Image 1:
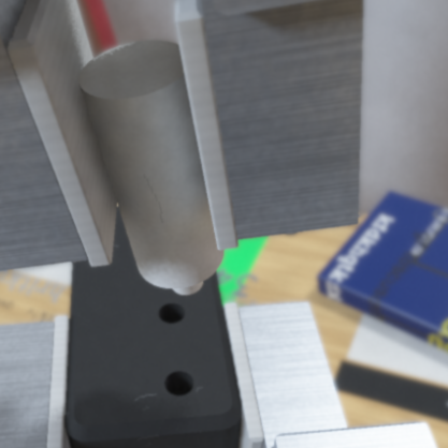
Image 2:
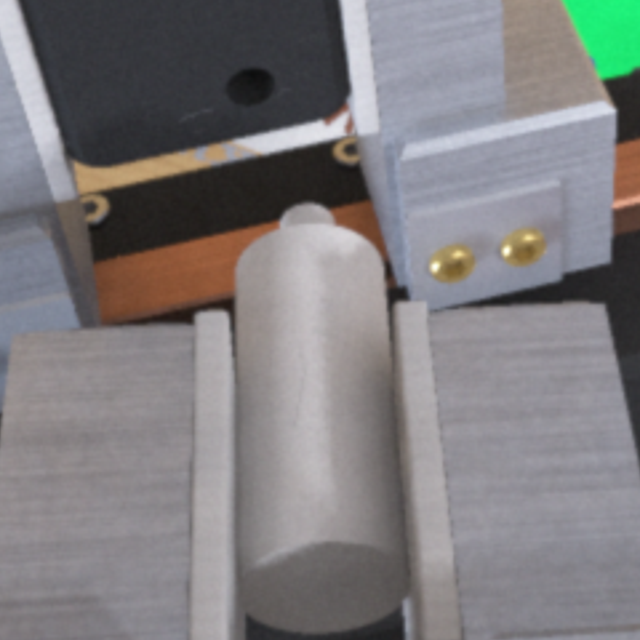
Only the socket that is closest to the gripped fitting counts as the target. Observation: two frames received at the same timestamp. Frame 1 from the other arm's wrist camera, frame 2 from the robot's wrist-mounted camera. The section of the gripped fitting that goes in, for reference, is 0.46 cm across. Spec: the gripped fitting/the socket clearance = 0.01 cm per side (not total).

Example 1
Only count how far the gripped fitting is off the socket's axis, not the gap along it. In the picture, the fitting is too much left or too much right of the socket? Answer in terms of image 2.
Too much right
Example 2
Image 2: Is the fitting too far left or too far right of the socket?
right
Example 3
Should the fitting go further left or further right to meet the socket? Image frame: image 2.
left
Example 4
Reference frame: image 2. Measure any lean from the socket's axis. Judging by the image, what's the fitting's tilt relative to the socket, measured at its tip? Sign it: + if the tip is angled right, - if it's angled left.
9°
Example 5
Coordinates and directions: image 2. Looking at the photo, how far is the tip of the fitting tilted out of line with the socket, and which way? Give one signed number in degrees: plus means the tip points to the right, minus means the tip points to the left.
9°
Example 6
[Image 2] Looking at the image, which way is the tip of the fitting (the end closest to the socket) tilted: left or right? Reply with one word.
right
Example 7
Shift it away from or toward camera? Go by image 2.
Away
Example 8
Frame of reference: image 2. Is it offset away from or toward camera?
Toward
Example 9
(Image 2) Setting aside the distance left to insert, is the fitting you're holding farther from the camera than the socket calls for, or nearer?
Nearer
